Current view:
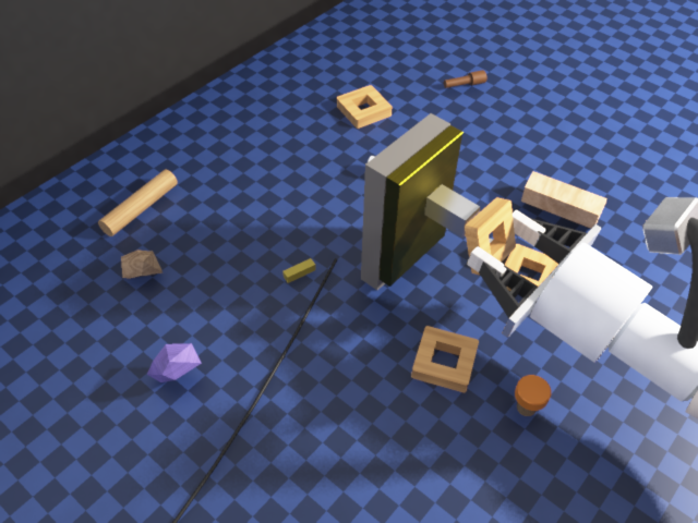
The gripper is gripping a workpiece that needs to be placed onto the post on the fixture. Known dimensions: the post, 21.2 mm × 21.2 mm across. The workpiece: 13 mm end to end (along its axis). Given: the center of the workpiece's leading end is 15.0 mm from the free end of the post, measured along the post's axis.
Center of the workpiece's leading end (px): (484, 235)
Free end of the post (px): (472, 223)
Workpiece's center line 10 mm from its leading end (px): (494, 238)
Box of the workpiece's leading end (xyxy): [463, 196, 503, 274]
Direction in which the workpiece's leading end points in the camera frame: [-0.72, -0.25, 0.65]
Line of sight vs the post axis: 72.3°
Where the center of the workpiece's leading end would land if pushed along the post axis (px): (469, 226)
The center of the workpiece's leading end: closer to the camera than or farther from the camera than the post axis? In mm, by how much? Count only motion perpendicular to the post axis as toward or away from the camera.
Hard to tell from this view: somewhere between 12.0 mm closer and 1.0 mm farther. A closer look or another angle would help.
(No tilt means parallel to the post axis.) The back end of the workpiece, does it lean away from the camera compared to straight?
No
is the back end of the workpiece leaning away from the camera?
no
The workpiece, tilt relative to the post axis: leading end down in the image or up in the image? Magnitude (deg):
Down, 13.8°
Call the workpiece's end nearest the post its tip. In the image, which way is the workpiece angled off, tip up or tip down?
Tip down
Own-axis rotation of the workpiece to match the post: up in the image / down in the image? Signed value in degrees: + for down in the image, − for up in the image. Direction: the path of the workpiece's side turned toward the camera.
+2.9
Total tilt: 20.9°
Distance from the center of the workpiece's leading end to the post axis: 3.8 mm
